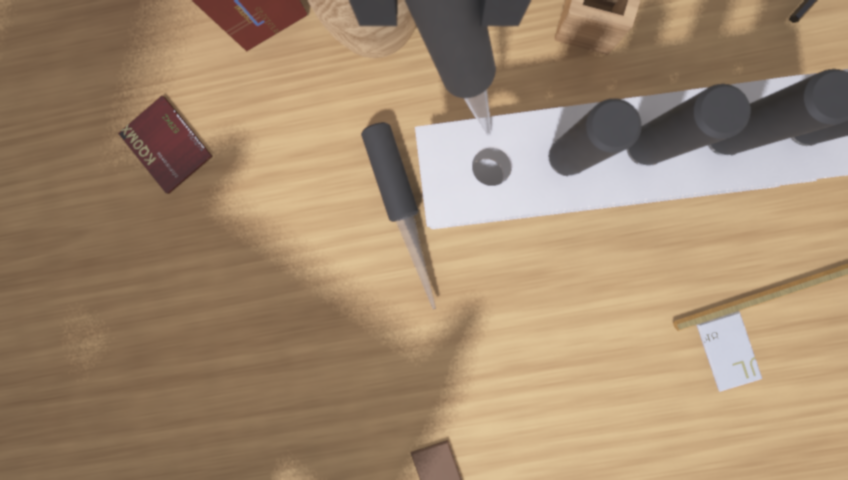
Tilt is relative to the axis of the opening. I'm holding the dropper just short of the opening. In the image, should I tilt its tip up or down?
Up
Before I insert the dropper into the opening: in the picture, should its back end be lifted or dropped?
Dropped
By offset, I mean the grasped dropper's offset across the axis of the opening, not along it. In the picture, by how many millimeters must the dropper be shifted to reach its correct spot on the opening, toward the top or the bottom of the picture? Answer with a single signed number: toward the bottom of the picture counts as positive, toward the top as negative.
+9.5 mm
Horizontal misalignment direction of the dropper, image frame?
left
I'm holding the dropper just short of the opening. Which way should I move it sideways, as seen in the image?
Right.
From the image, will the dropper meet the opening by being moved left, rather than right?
No
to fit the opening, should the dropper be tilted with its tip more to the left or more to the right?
left
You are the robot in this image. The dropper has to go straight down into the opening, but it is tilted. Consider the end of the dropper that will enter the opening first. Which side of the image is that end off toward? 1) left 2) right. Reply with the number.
2
